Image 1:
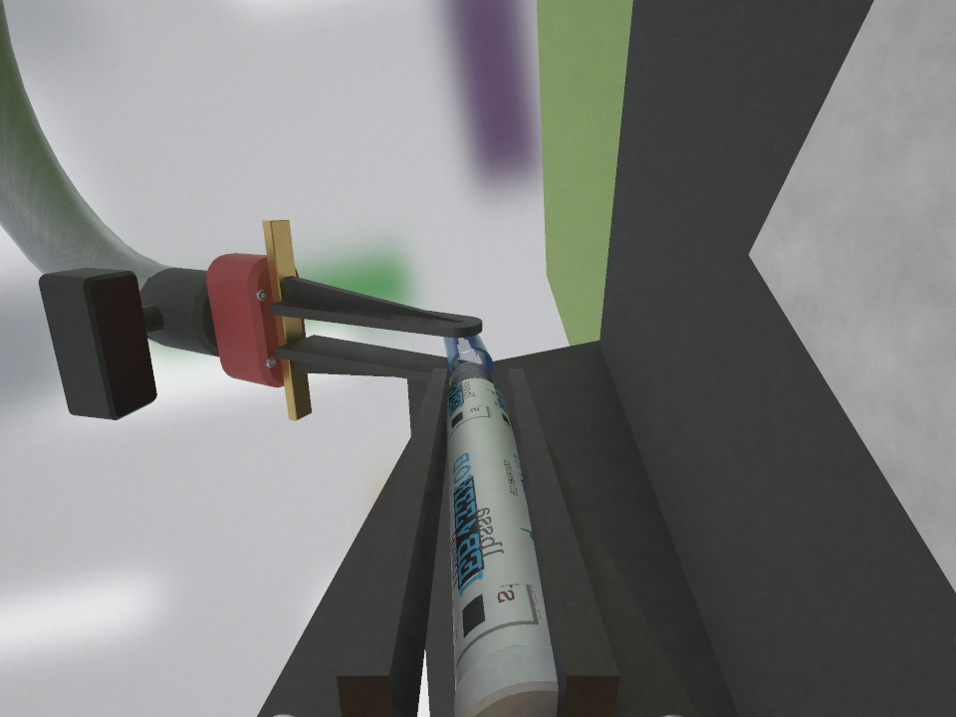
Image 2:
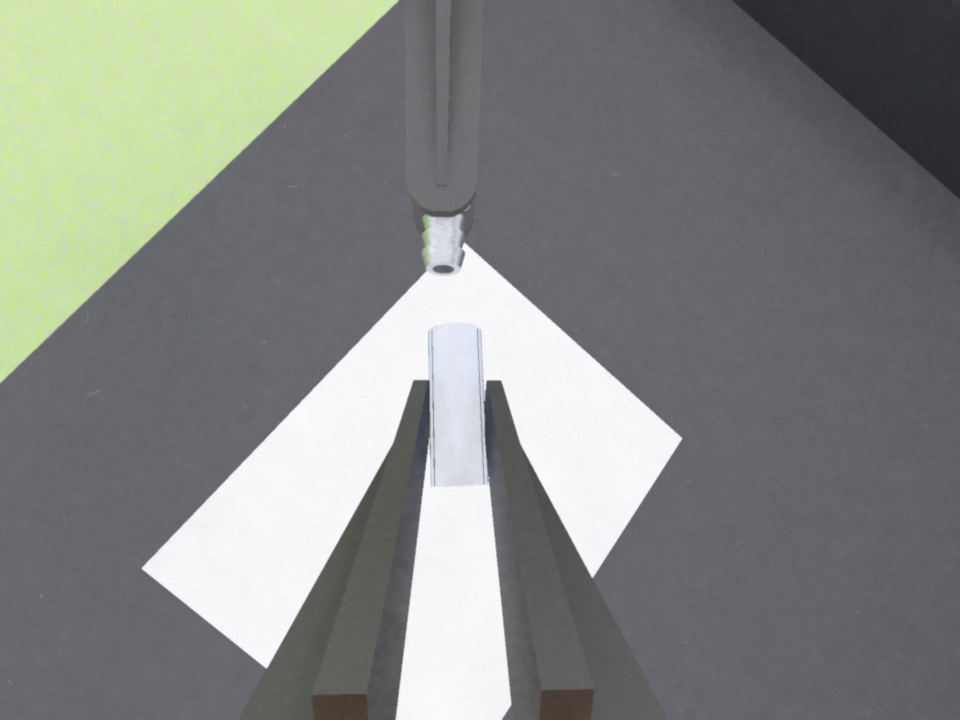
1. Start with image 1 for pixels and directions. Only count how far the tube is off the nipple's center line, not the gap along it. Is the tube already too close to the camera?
No
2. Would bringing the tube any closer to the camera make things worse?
No
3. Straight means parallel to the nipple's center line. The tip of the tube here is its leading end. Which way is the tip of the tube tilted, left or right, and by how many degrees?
Right, 3 degrees
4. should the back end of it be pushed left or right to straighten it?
right
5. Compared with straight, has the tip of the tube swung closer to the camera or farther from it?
closer
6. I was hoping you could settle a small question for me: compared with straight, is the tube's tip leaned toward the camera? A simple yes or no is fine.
Yes
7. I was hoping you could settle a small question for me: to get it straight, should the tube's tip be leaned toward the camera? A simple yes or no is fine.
No
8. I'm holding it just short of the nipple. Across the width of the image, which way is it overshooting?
To the right.
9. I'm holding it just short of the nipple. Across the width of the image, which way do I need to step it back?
To the left.
